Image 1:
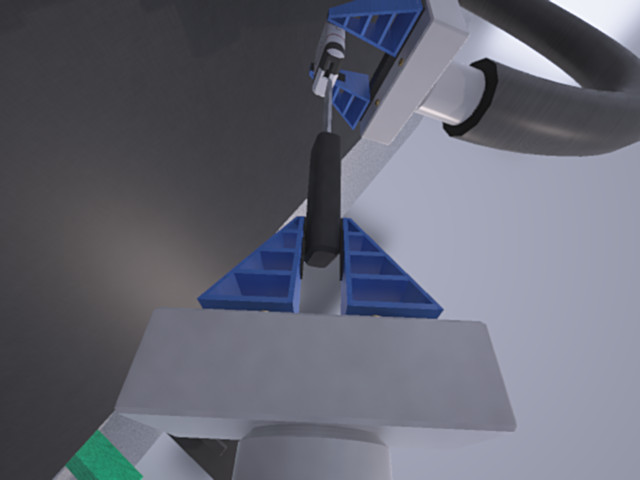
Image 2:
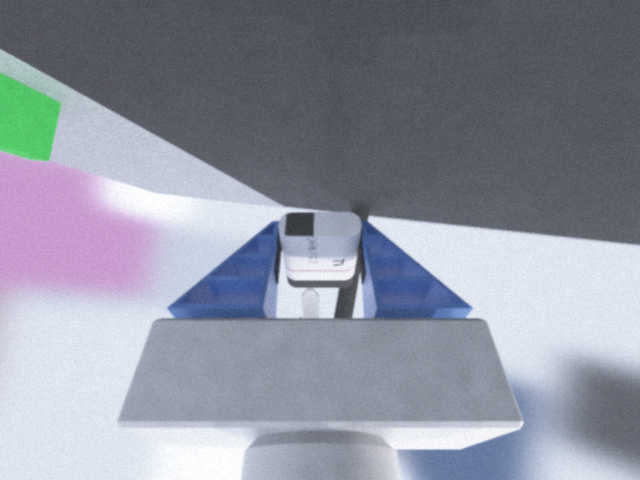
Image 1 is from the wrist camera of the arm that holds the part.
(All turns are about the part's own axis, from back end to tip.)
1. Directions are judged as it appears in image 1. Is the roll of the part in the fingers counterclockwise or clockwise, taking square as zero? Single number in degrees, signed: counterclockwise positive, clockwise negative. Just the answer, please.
-17

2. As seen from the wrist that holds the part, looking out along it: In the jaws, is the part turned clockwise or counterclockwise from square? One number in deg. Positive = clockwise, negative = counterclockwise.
+17
